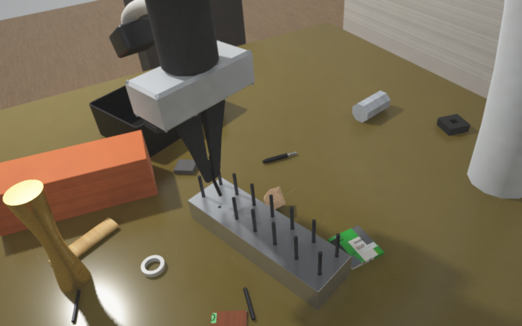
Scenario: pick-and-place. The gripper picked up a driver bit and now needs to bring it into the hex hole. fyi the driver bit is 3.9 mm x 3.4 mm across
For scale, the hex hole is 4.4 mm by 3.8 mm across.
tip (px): (220, 195)
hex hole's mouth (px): (219, 206)
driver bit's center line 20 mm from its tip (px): (213, 180)
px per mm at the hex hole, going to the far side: 0.6
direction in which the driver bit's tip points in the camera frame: [0.32, 0.85, 0.42]
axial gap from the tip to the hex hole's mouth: 13.3 mm
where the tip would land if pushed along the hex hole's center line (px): (222, 204)
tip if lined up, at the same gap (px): (217, 198)

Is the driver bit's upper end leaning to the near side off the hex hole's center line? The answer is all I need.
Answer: no

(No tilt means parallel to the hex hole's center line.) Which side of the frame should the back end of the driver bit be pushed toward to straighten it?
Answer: Right
